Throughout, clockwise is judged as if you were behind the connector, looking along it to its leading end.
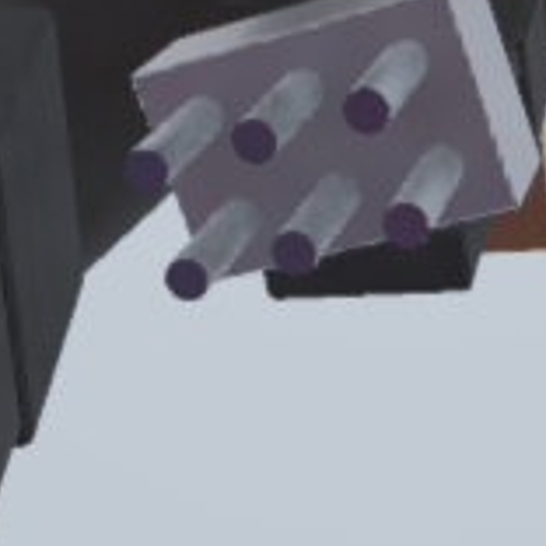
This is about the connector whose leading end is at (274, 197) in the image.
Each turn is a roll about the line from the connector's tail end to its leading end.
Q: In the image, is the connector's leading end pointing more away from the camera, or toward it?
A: toward

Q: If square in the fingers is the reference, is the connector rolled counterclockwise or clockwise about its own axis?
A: clockwise

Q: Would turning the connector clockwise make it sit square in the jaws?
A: no
